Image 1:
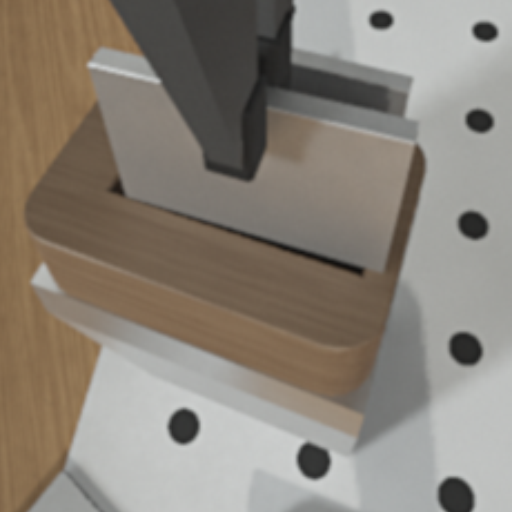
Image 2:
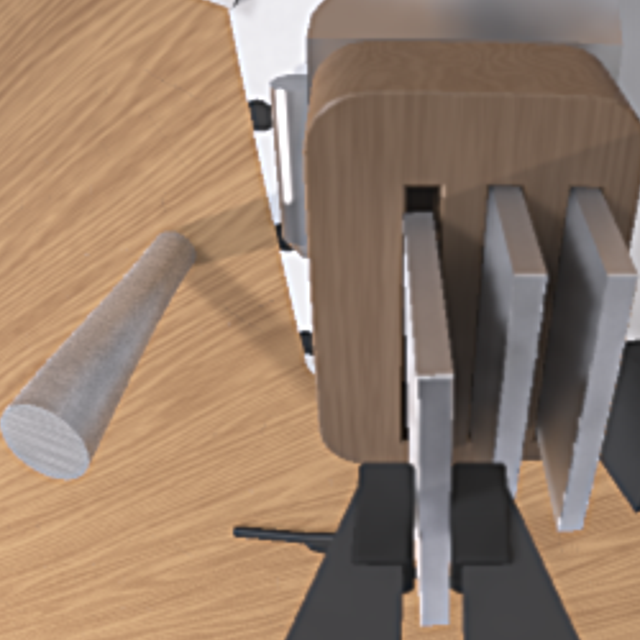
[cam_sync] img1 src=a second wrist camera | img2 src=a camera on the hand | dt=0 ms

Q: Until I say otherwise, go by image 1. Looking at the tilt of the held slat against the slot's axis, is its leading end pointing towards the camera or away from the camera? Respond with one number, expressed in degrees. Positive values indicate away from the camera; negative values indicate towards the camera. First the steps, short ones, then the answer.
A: Leading end at (251, 224)
10 mm back along its center line: (250, 196)
If it were straight, that would be at (250, 196)
The difference has a component of 0.0 px away from the camera
At about 4.4 px/mm, that's 0.0 / 4.4 = 0.0 mm
Its back end leans asin(0.0 / 10) = 0° that way
Answer: 0
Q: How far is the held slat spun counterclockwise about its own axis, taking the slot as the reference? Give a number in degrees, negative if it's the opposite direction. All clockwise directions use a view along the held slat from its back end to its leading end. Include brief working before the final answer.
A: Across its leading end, its midline runs from (131, 188) to (385, 263)
Matched to the slot, that would run from (133, 185) to (384, 267)
So it's rolled about 2° counterclockwise
Answer: 2
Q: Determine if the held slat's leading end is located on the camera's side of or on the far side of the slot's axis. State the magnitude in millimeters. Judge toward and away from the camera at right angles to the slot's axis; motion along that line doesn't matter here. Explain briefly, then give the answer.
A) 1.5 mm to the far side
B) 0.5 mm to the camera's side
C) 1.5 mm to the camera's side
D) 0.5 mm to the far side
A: Image 1: leading end at (251, 224), slot at (233, 219)
Image 2: leading end at (419, 346), slot at (419, 328)
Let g be the gap along the axis, d the offset away from image 1's camera, and s the offset to the right in image 1
s ≈ 3.6 mm
In image 1 it looks -1.3 mm out along the axis: 0.53 g + 0.85 d - 0.02 s = -1.3
In image 2 it looks 3.2 mm out along the axis: 0.61 g - 0.27 d + 0.75 s = 3.2
Solving: g = 0.1 mm, d = -1.5 mm
Answer: C
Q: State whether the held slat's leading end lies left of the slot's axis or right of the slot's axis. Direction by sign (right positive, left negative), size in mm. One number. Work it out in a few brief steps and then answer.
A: Leading end at (251, 224), slot at (233, 219)
Gap along the axis ≈ 0.2 mm
Pushed straight in, it lands at (251, 224)
Its miss has a component of 17.6 px right
Scale that way ≈ 4.91 px/mm
Offset = 17.6 / 4.91 = 3.6 mm
Answer: 3.6
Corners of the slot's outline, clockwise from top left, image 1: (121, 170), (369, 250), (362, 275), (109, 189)
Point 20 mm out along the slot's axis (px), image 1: (228, 160)
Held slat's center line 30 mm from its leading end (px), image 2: (430, 471)
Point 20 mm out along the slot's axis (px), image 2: (426, 406)
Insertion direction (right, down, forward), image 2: [-0.07, -0.63, 0.77]
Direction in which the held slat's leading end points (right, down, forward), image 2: [-0.07, -0.63, 0.77]
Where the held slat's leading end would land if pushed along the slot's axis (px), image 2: (419, 346)
